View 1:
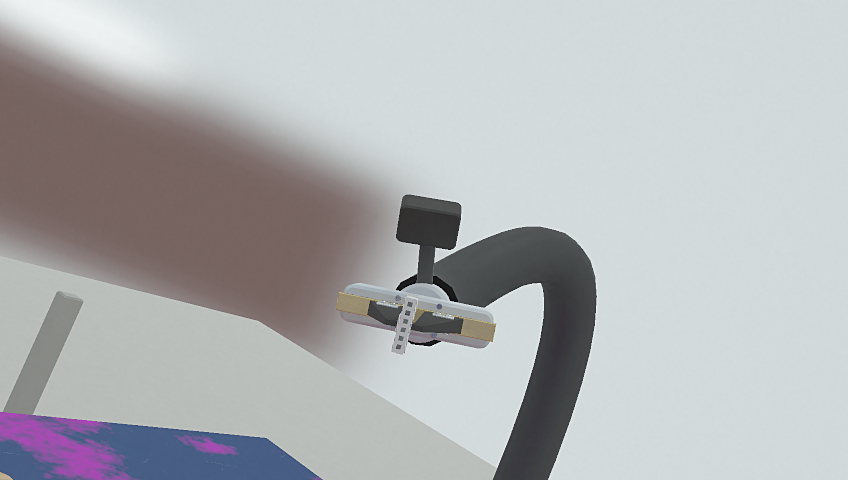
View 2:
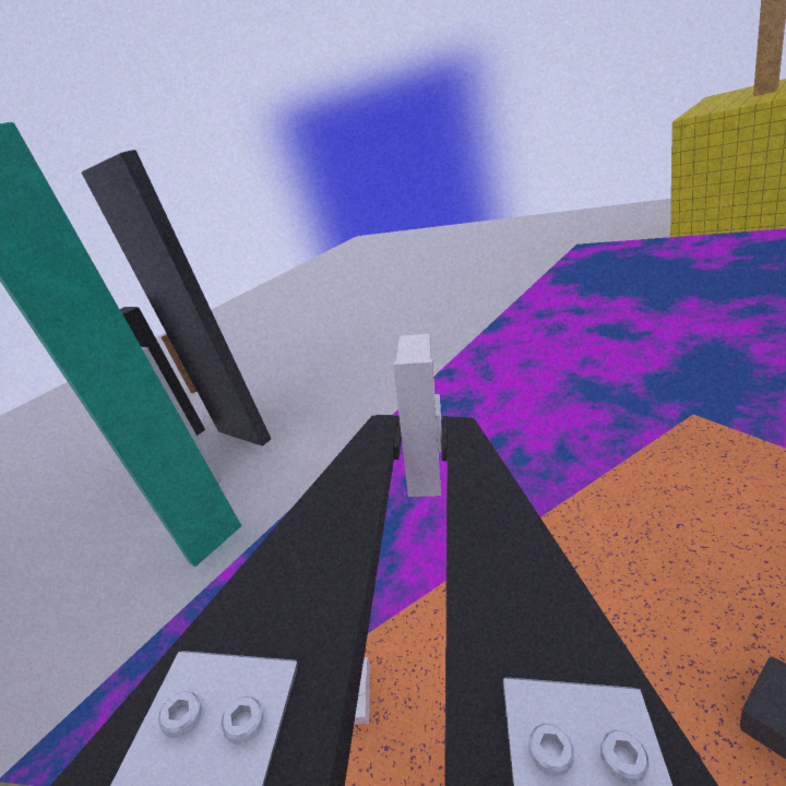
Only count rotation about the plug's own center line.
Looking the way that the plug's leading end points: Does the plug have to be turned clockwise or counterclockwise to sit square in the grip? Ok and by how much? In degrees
clockwise, 4°
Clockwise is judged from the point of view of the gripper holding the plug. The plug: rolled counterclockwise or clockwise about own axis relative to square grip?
counterclockwise
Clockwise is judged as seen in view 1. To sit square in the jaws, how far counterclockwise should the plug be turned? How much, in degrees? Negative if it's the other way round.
4
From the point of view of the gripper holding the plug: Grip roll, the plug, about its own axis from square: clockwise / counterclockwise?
counterclockwise
